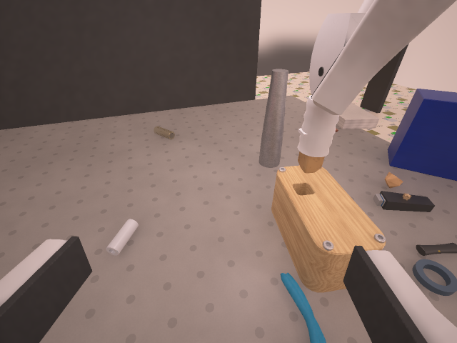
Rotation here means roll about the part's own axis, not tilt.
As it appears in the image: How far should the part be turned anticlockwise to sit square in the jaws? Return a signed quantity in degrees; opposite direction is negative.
-30
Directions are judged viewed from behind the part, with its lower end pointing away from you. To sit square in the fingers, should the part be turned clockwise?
yes
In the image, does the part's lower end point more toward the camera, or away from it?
away
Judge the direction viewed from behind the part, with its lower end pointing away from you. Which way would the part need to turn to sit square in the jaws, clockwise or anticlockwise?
clockwise
